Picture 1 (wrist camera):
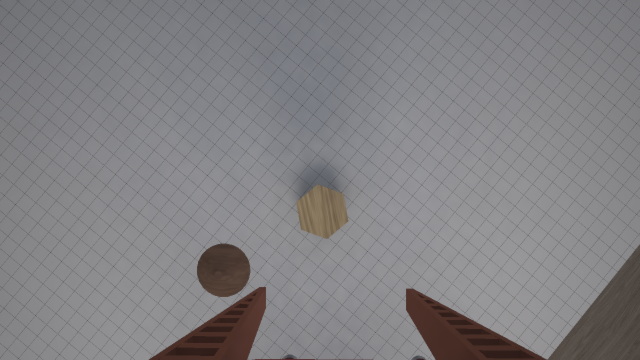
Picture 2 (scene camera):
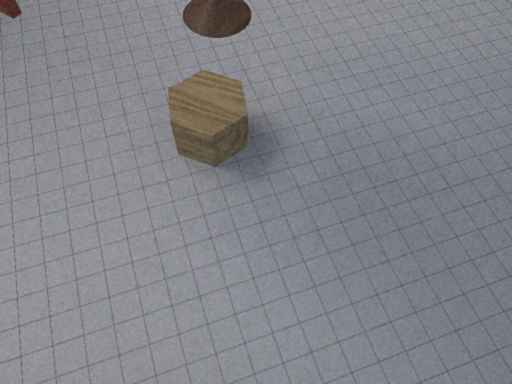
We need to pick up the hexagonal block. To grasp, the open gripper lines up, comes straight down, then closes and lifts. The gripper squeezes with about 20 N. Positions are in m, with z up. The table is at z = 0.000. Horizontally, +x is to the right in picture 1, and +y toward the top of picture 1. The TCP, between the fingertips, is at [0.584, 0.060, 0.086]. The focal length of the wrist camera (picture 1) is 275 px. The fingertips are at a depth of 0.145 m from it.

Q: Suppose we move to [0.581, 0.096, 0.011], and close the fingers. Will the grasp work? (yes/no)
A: yes
